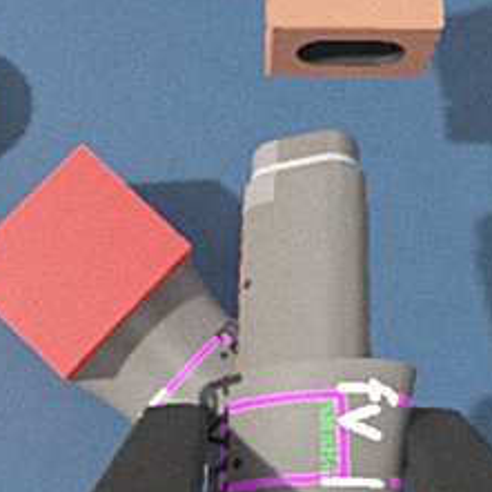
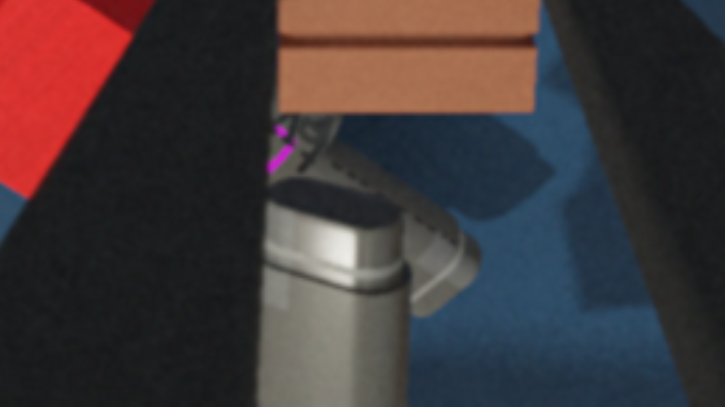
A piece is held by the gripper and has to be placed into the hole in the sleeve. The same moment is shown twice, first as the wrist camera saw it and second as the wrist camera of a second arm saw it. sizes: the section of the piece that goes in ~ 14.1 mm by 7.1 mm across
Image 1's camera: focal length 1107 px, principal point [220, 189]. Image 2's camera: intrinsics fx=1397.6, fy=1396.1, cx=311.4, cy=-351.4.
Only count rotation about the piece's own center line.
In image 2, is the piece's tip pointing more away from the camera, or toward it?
toward
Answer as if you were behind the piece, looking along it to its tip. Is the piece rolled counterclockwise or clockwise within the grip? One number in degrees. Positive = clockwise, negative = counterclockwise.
-26
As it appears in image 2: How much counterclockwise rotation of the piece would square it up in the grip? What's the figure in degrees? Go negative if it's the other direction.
+26
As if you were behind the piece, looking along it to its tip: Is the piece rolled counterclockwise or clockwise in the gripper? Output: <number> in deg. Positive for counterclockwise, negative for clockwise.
+26
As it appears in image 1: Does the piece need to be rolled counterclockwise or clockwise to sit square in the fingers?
clockwise
